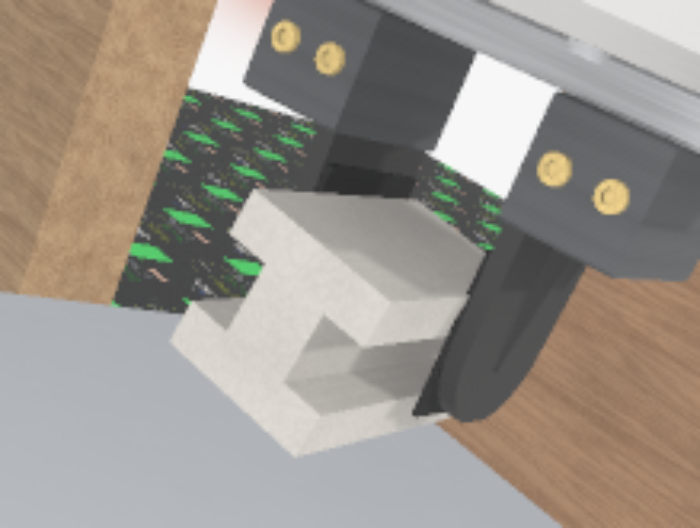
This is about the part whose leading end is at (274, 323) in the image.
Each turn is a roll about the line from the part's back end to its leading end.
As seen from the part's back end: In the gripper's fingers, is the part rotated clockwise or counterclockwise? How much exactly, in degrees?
9 degrees counterclockwise
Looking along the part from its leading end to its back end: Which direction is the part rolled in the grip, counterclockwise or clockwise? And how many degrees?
9 degrees clockwise
